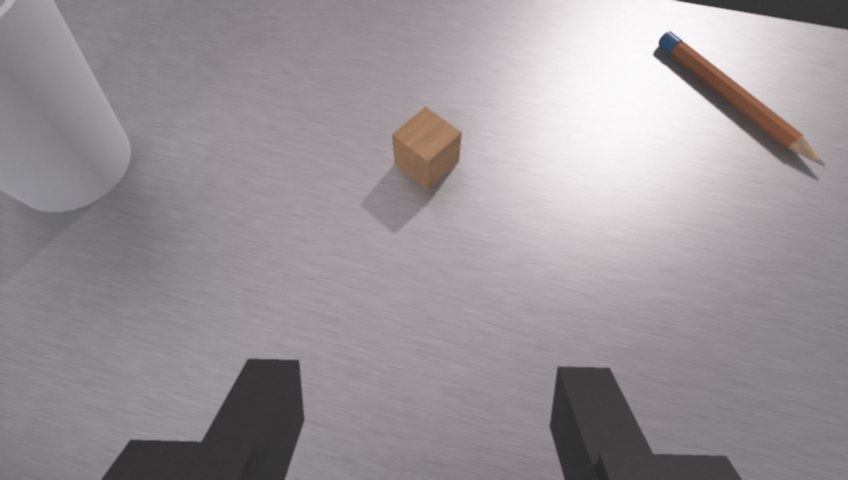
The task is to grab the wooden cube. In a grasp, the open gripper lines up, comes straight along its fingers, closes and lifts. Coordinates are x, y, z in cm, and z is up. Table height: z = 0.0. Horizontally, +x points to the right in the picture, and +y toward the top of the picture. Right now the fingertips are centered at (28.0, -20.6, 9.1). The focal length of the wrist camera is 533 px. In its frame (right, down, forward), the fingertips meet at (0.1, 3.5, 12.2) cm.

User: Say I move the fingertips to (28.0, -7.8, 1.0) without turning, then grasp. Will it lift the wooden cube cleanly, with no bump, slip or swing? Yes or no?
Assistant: Yes

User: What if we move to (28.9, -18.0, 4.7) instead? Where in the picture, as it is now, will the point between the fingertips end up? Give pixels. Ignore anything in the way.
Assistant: (456, 338)

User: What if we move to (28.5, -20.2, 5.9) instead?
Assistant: (444, 401)

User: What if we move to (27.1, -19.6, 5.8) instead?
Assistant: (396, 380)

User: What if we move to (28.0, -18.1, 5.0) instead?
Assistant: (426, 339)

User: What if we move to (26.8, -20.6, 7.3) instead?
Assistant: (383, 406)

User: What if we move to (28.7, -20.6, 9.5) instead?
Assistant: (460, 386)
